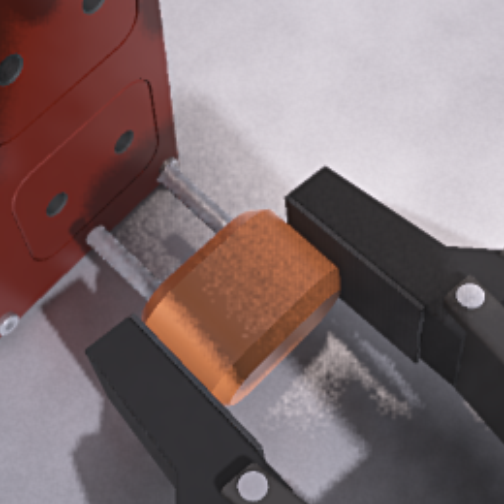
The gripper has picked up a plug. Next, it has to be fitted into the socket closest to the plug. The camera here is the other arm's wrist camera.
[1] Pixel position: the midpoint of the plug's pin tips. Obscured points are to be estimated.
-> (129, 201)
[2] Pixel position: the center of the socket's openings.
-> (91, 172)
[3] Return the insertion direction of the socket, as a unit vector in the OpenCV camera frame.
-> [-0.75, -0.57, 0.33]
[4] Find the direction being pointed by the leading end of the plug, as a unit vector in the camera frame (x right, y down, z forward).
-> [-0.71, -0.65, 0.26]
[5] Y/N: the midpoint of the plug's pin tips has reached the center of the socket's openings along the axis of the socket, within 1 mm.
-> no
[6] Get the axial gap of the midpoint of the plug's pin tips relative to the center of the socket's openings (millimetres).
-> 10.4 mm
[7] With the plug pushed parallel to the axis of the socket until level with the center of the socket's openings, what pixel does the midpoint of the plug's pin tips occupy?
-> (91, 172)
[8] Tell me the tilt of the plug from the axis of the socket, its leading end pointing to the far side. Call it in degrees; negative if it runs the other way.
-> -4
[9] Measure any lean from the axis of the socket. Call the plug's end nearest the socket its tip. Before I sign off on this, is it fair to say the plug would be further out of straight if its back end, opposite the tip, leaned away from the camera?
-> Yes
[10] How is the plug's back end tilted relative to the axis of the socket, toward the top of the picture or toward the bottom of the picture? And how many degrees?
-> down, 5°
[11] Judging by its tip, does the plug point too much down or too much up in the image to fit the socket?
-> up
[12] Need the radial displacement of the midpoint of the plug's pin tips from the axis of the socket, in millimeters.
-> 0.0 mm
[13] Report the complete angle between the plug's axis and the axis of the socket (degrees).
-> 7°
